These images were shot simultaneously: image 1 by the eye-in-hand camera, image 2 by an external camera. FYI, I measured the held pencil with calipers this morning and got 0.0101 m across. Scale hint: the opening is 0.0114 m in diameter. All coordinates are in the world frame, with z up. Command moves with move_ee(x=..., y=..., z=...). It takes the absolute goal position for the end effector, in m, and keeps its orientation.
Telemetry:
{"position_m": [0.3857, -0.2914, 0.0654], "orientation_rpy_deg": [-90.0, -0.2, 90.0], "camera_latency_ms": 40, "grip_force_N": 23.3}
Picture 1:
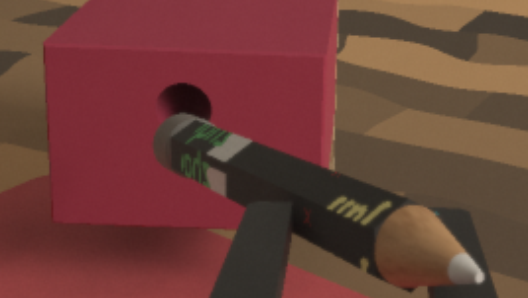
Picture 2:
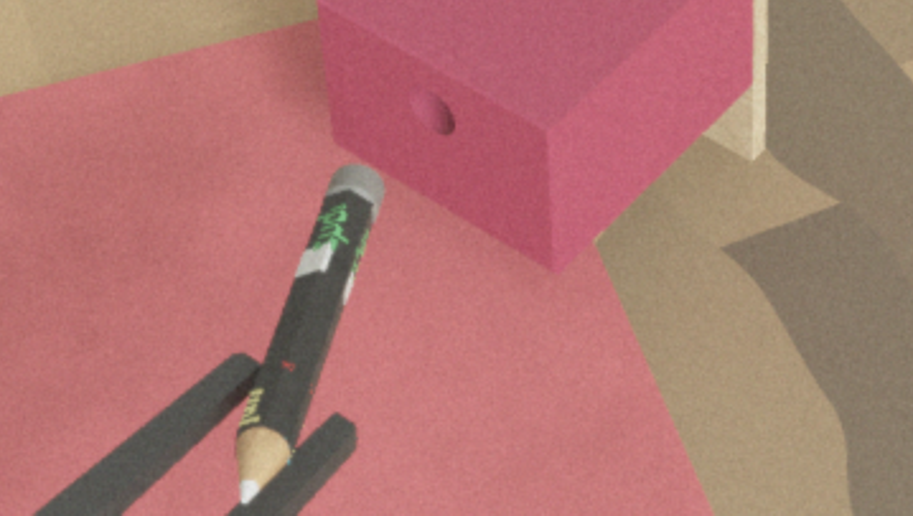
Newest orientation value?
[-90.0, -0.2, 90.0]
